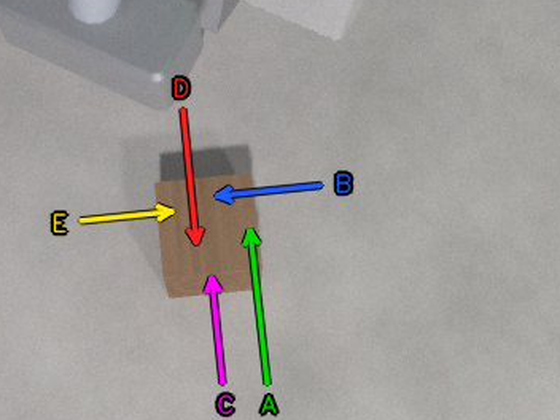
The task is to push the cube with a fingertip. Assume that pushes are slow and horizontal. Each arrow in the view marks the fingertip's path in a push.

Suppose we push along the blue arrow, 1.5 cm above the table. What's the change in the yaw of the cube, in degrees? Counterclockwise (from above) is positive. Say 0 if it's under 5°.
32

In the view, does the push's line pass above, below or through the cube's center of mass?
Above it
